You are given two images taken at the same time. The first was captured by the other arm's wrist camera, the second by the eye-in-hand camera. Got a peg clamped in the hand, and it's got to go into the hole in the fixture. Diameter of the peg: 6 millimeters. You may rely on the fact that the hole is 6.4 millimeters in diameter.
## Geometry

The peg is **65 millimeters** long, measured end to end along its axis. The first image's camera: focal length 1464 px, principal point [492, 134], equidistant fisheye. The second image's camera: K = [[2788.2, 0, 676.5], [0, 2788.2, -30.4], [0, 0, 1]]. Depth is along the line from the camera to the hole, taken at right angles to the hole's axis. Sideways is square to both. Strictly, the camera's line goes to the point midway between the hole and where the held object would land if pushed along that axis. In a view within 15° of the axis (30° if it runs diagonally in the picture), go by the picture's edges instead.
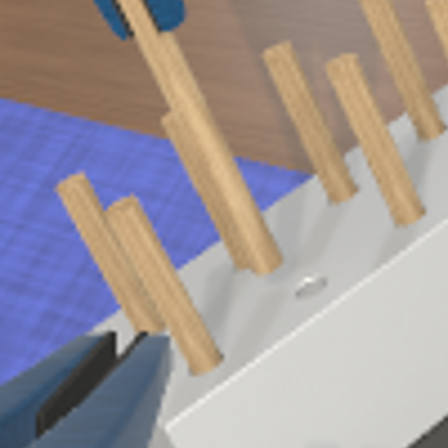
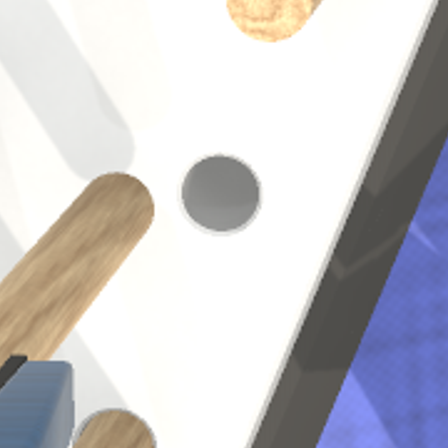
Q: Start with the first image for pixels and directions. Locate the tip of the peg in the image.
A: [268, 266]
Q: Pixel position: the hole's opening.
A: [310, 286]
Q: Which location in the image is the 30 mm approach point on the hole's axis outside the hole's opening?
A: [241, 146]
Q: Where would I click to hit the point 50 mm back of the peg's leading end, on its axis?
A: [149, 25]
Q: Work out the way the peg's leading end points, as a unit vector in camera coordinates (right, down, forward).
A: [0.35, 0.85, 0.41]
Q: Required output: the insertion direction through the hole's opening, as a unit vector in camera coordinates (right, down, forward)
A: [0.35, 0.85, 0.41]
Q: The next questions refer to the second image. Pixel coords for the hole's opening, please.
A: [219, 194]
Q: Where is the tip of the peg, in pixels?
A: [117, 208]
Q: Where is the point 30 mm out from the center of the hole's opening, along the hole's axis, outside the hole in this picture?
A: [152, 292]
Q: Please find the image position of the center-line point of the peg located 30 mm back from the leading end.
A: [32, 310]
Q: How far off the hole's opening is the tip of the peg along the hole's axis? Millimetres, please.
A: 5 mm
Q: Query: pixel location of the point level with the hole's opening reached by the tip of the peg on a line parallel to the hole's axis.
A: [128, 194]
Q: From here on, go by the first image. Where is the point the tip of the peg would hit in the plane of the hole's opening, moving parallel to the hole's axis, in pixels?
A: [279, 287]
